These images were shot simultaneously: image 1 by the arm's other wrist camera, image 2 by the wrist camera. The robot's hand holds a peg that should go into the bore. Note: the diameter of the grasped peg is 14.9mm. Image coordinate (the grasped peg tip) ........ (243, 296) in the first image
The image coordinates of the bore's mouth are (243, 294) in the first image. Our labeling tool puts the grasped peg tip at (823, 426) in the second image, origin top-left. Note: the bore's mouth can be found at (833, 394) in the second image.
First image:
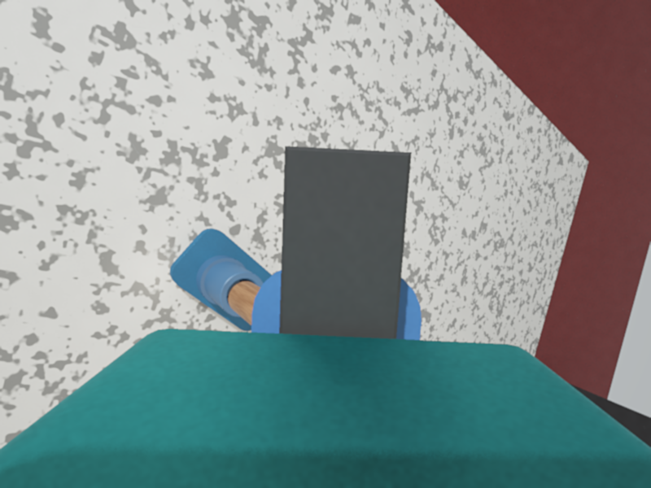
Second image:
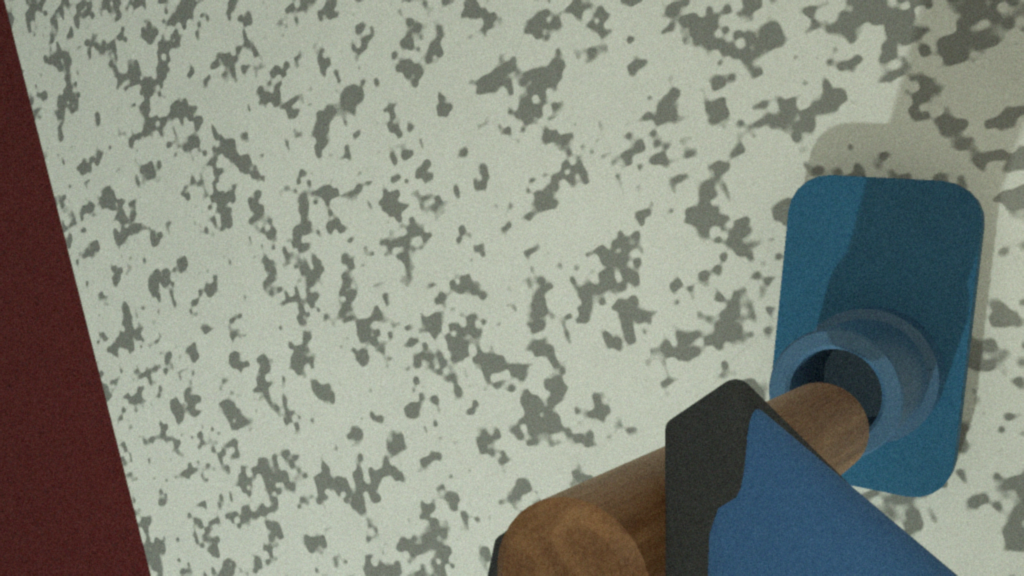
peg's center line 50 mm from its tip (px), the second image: (724, 487)
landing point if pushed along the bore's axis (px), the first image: (236, 291)
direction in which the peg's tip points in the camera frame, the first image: [-0.56, -0.14, 0.81]

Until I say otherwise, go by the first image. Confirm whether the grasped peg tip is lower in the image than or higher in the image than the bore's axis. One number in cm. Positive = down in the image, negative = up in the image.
-0.24

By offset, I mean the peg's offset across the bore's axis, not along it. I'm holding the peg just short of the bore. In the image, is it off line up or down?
up

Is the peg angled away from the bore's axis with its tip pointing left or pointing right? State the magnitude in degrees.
0 deg
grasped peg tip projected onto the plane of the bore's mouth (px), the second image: (836, 418)
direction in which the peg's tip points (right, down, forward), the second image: [0.51, -0.03, 0.86]
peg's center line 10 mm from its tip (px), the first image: (251, 302)
